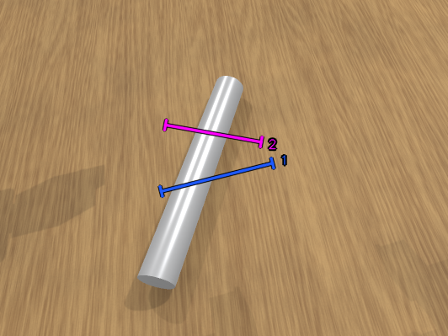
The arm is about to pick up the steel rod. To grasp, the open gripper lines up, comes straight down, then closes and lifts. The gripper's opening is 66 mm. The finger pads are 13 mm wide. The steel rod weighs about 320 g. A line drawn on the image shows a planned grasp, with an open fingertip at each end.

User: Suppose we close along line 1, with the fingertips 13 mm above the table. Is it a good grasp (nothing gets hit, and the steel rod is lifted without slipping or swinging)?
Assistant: No
